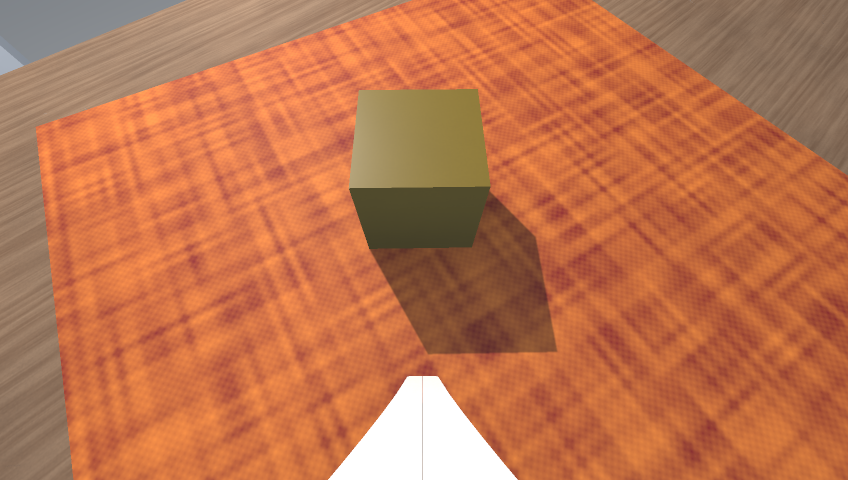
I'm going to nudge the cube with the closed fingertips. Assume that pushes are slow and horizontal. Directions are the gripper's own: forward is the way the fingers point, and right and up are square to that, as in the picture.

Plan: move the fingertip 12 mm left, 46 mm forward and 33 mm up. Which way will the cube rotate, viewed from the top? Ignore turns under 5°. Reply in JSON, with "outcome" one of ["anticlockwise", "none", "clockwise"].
{"outcome": "clockwise"}
